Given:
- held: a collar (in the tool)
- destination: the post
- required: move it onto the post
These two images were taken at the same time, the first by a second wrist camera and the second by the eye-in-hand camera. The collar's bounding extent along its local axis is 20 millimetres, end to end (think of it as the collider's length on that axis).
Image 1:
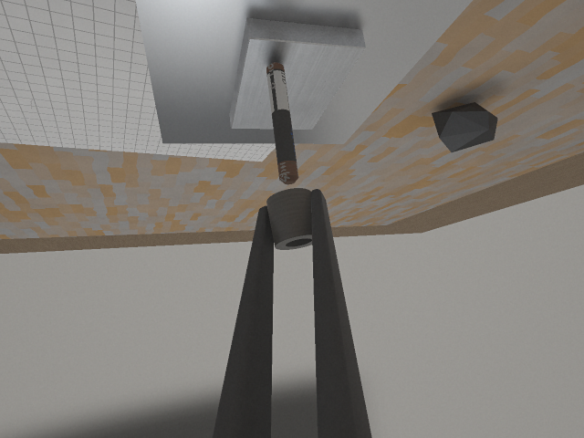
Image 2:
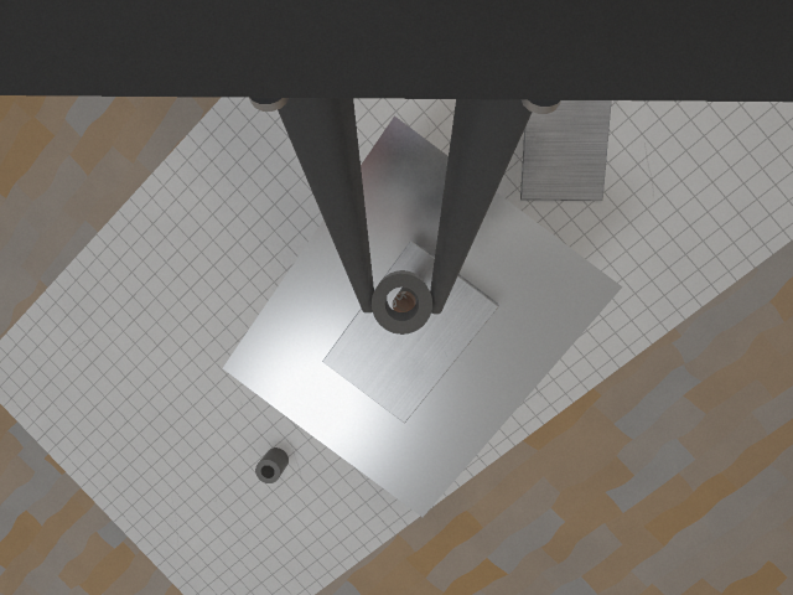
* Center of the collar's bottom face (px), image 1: (289, 197)
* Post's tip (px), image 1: (289, 182)
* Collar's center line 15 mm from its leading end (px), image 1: (296, 230)
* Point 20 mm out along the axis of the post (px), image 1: (295, 225)
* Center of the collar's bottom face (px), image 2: (402, 297)
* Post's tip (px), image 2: (402, 305)
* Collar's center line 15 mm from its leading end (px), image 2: (402, 302)
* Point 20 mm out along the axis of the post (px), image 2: (396, 316)
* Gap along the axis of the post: 8 mm
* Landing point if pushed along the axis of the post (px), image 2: (404, 293)
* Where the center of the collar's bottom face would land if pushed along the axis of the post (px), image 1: (287, 179)
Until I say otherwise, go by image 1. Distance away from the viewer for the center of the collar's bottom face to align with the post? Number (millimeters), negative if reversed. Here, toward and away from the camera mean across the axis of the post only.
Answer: +5
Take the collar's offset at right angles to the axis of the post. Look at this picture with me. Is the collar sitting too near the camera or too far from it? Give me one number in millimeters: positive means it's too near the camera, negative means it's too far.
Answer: +5 mm
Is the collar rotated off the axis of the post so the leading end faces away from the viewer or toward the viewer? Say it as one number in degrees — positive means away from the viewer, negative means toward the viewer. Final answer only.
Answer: +5
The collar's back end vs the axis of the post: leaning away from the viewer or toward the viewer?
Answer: Toward
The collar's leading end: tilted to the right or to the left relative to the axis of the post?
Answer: Left
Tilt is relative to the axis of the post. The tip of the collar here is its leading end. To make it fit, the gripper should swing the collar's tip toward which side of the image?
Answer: Right
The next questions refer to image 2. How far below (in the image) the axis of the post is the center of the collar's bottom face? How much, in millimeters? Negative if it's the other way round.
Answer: -5
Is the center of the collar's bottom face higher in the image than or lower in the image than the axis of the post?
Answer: Higher
